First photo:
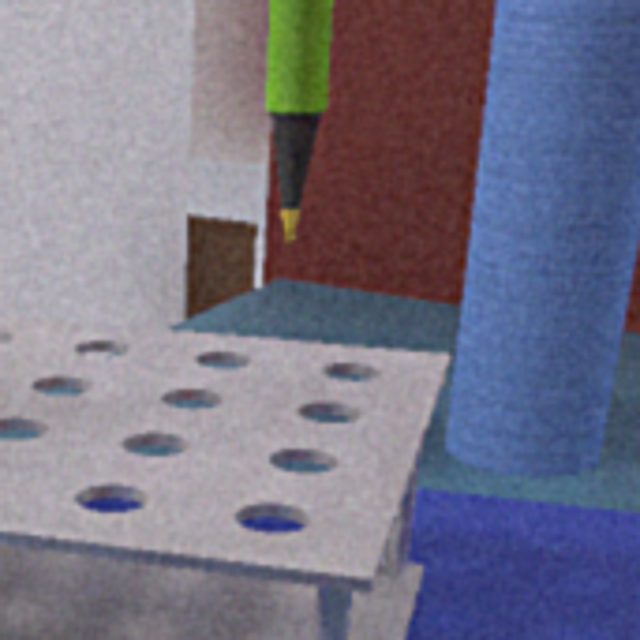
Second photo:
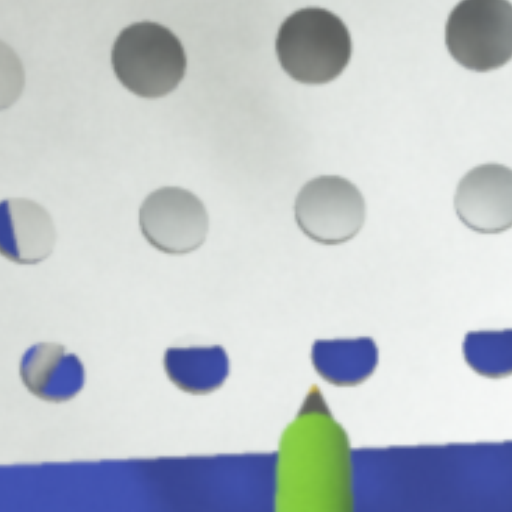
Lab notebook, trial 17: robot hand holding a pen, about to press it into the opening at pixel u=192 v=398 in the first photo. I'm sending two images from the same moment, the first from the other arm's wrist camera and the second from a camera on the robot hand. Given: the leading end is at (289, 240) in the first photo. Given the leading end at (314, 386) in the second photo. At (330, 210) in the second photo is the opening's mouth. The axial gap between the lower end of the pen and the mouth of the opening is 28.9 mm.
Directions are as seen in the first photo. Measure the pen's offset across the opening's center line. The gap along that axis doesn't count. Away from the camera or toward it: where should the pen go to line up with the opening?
Away from it

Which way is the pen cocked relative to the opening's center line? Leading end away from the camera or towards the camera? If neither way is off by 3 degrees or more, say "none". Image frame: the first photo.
Towards

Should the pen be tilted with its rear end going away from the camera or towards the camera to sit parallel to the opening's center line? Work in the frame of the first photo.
Towards

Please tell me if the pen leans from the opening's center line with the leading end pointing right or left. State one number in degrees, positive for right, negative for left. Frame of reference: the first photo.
1

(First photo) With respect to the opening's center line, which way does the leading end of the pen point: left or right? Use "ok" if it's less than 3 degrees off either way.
ok

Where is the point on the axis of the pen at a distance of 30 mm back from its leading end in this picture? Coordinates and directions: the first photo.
(299, 40)

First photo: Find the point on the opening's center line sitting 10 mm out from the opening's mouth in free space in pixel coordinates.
(194, 343)

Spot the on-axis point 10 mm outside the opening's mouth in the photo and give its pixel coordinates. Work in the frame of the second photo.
(324, 233)

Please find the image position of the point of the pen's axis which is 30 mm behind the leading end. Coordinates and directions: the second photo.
(314, 481)

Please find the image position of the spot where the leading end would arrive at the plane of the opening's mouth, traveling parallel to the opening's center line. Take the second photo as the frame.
(331, 306)

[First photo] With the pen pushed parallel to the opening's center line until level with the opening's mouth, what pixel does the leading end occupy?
(278, 410)

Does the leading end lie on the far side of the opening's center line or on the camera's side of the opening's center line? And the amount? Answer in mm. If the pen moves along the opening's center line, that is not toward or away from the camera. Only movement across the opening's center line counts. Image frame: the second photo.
Far side, 15.4 mm

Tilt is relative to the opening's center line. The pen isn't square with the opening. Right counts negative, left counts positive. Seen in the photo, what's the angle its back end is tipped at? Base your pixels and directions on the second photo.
-5°

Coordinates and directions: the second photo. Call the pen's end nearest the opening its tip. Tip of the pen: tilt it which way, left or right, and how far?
5° to the right
